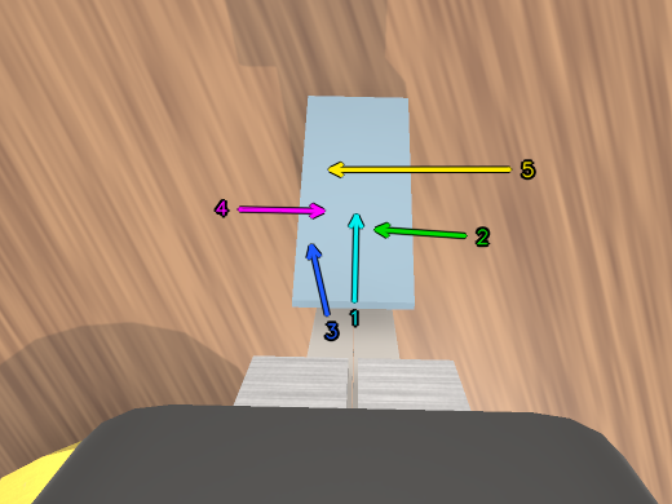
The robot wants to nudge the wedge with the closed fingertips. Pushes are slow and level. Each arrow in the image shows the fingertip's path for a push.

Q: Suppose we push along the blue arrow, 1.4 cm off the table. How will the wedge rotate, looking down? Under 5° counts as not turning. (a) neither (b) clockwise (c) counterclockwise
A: b
